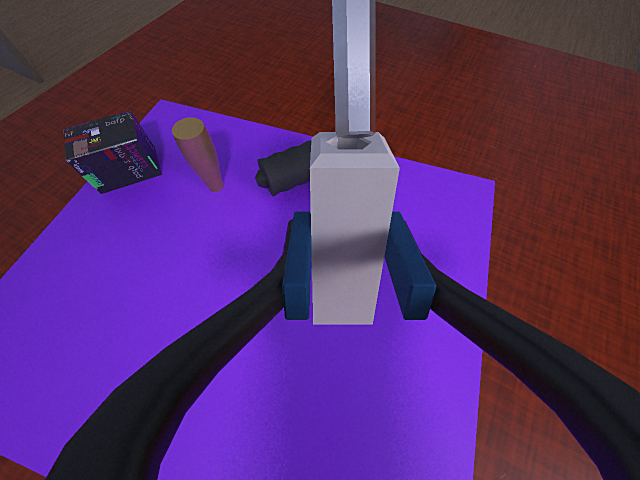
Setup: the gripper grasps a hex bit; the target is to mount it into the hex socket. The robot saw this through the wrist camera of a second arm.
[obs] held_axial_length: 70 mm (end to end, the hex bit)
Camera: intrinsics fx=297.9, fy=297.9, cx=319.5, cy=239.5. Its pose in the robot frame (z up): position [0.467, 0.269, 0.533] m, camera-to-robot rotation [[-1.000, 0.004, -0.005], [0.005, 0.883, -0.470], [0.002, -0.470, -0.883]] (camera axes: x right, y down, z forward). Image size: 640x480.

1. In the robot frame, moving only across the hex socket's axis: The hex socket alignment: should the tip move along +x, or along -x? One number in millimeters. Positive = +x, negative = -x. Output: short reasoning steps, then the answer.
Move right ≈ -1.6 mm, along [-0.99, 0.10, 0.05]
Move to the far side ≈ 0.9 mm, along [-0.11, -0.90, -0.41]
x: -1.6 × -0.99 + 0.9 × -0.11 = 1.5 mm
Answer: 1.5
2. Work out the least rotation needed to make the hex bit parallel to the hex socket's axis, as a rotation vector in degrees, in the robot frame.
[-26, -2, -1]
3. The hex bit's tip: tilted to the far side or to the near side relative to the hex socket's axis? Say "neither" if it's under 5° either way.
Near side
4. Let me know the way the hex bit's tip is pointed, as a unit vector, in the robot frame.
[-0.04, 0.77, -0.64]
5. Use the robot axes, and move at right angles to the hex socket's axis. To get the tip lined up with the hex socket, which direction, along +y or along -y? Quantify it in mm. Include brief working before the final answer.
Move right ≈ -1.6 mm, along [-0.99, 0.10, 0.05]
Move to the far side ≈ 0.9 mm, along [-0.11, -0.90, -0.41]
y: -1.6 × 0.1 + 0.9 × -0.9 = -1.0 mm
Answer: -y, 1.0 mm
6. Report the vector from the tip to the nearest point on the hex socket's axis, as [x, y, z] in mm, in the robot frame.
[1.5, -1.0, -0.4]
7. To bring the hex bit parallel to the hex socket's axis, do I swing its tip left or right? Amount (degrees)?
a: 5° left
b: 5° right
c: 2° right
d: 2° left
a
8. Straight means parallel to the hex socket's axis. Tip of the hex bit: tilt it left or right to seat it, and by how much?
Left by 5°
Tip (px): (355, 136)
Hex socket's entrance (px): (349, 142)
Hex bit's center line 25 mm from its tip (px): (354, 21)
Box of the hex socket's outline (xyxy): [329, 136, 368, 148]
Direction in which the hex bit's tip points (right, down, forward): [0.04, 0.98, 0.20]
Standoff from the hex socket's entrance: 1.8 mm
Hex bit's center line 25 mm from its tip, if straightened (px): (365, 7)
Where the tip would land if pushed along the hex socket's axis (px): (355, 143)
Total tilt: 26°
